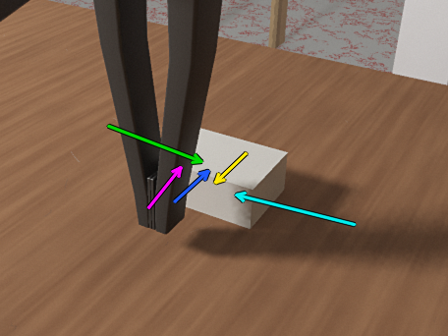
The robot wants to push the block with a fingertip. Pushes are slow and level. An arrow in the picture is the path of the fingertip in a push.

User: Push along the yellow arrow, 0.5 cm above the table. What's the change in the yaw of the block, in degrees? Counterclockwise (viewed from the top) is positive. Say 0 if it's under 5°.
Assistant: 0
